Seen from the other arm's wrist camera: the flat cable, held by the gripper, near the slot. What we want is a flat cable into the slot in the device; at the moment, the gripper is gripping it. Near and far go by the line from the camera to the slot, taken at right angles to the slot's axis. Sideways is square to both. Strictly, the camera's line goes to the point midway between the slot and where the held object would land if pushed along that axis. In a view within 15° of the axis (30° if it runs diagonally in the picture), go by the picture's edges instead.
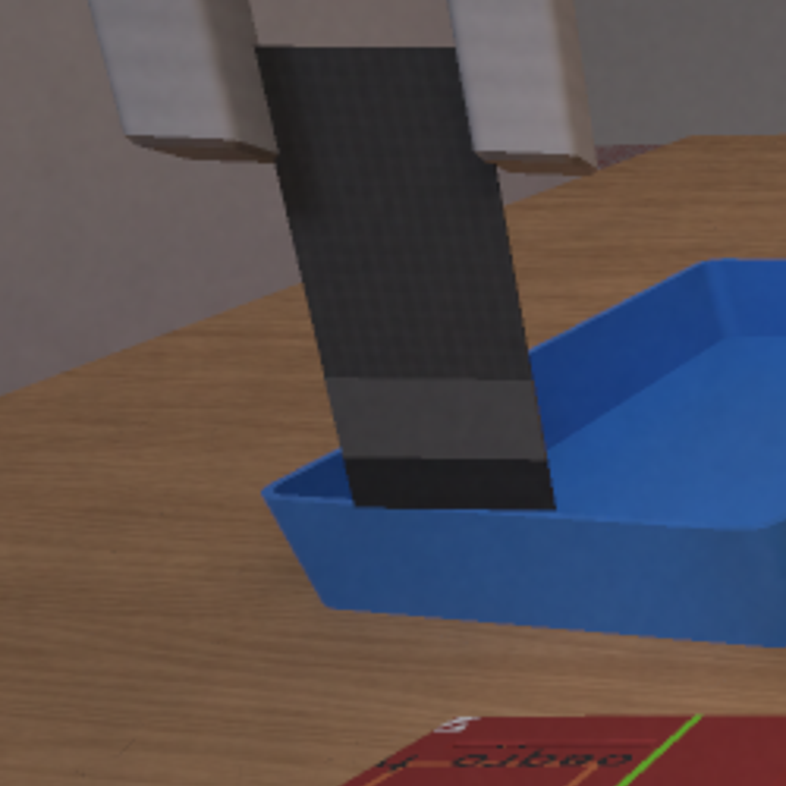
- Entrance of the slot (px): (550, 743)
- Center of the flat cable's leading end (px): (455, 509)
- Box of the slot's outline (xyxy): [446, 740, 653, 747]
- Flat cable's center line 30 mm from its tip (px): (369, 84)
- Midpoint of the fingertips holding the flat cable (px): (379, 160)
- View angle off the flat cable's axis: 84 degrees
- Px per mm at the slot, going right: 12.7
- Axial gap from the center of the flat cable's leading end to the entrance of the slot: 20.3 mm
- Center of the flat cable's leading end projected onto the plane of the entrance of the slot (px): (511, 742)
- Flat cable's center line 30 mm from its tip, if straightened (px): (352, 81)

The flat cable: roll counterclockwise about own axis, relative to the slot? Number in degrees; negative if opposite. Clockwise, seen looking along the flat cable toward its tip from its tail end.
-2

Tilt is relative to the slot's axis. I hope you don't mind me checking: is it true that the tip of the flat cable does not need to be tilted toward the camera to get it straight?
Yes

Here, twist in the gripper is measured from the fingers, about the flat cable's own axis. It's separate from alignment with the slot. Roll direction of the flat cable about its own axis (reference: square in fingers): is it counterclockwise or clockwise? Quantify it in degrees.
Clockwise, 14 degrees

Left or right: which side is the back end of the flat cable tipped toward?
Right

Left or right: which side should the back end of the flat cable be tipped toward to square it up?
Left

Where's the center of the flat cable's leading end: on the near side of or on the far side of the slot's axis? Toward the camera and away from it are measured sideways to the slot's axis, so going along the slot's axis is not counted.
Far side

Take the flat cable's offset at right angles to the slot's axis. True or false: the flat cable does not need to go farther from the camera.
True
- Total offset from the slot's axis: 3.7 mm
